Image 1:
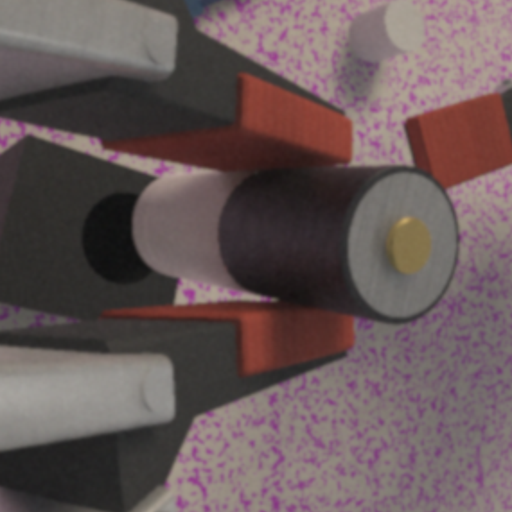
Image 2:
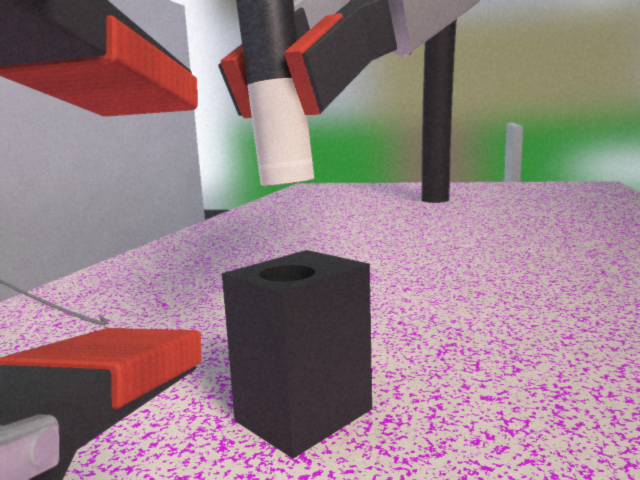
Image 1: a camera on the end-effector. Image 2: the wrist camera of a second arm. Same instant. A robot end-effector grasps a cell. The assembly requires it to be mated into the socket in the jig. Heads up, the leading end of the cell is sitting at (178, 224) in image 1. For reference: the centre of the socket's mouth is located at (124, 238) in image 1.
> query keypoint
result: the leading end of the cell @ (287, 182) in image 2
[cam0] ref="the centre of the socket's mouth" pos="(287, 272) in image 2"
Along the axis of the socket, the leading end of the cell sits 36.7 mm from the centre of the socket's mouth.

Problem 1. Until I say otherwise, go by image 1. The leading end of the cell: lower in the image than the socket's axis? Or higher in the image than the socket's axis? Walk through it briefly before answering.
Leading end at (178, 224), socket at (124, 238)
Gap along the axis ≈ 36.7 mm
Pushed straight in, it lands at (117, 232)
Its miss has a component of 6.2 px up in the image
Scale that way ≈ 4.08 px/mm
Offset = 6.2 / 4.08 = 1.5 mm
Answer: higher

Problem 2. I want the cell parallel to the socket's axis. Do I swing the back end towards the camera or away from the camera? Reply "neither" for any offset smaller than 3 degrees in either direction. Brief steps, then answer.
If it were straight, the cell would be seen about 25° from end-on
It's seen about 25° from end-on
Its back end leans 25 - 25 = 0°
Answer: neither

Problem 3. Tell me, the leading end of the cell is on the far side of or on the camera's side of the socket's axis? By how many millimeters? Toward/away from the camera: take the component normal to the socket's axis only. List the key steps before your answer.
Image 1: leading end at (178, 224), socket at (124, 238)
Image 2: leading end at (287, 182), socket at (287, 272)
Let g be the gap along the axis, d the offset away from image 1's camera, and s the offset downward in image 1
s ≈ -1.5 mm
In image 1 it looks 11.6 mm out along the axis: 0.36 g + 0.93 d + 0.01 s = 11.6
In image 2 it looks 35.4 mm out along the axis: 0.96 g - 0.25 d + 0.14 s = 35.4
Solving: g = 36.7 mm, d = -1.7 mm
Answer: 1.7 mm to the camera's side

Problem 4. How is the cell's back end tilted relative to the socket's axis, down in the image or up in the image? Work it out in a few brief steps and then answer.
Leading end at (178, 224)
50 mm back along its center line: (317, 237)
If it were straight, that would be at (318, 207)
The difference has a component of 29.6 px down in the image
At about 6.65 px/mm, that's 29.6 / 6.65 = 4.5 mm
Its back end leans asin(4.5 / 50) = 5° that way, so its leading end points up in the image
Answer: down
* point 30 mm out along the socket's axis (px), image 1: (173, 232)
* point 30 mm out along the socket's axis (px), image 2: (283, 199)
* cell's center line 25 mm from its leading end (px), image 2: (279, 117)
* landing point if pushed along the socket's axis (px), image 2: (292, 272)
